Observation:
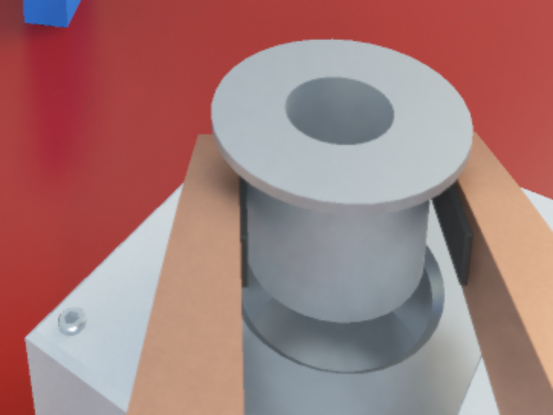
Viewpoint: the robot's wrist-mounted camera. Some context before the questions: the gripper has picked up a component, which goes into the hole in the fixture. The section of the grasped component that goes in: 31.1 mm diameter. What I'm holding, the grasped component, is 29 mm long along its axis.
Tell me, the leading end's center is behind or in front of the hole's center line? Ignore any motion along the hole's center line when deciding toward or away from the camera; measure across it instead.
Behind
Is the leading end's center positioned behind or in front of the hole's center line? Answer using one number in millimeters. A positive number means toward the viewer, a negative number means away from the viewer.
-1.8
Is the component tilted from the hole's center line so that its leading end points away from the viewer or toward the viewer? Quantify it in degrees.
0°
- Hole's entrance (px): (334, 273)
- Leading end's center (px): (333, 244)
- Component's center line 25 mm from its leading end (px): (338, 126)
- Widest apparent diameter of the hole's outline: 197 px
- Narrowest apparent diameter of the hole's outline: 156 px
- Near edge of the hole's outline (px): (330, 361)
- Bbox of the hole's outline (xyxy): [239, 202, 433, 362]
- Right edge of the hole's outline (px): (432, 285)
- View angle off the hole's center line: 43°
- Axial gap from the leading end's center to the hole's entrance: 4.6 mm
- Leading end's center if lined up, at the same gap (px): (335, 252)
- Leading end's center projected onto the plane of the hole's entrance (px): (332, 264)
